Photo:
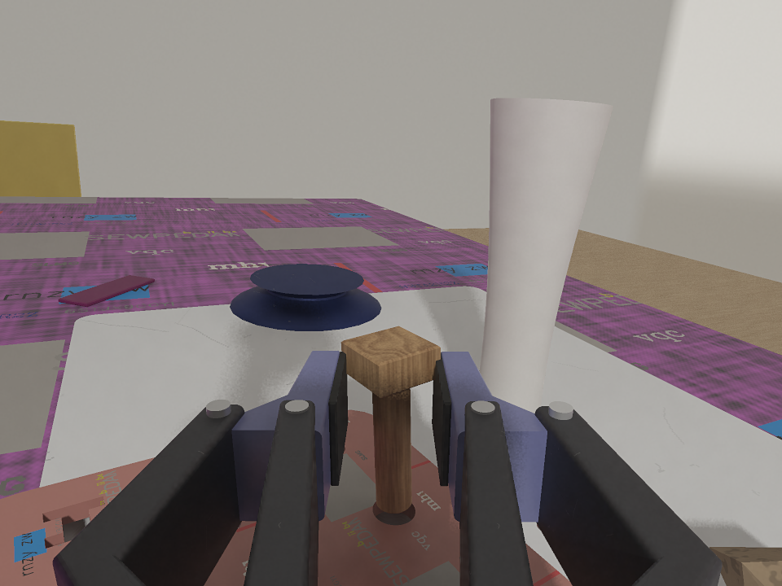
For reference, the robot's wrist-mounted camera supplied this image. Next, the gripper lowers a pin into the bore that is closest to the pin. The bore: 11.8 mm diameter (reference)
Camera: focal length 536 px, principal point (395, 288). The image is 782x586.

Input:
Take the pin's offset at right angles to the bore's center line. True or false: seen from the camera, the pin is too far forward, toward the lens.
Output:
False
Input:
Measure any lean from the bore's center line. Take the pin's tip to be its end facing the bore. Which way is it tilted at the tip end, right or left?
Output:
right
